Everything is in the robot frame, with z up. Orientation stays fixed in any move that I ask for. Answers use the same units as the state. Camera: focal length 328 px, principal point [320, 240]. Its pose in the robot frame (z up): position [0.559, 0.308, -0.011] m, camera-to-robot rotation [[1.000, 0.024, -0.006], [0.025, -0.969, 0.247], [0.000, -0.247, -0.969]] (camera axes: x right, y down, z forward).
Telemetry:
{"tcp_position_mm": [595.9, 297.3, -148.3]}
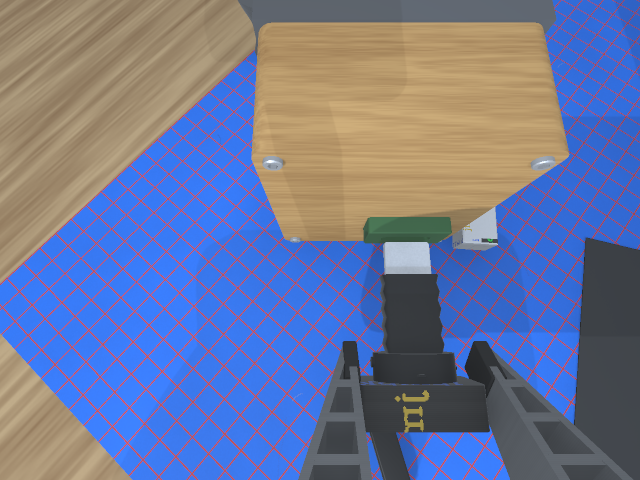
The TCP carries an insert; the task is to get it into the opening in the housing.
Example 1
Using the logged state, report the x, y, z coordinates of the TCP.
[595.9, 297.3, -148.3]
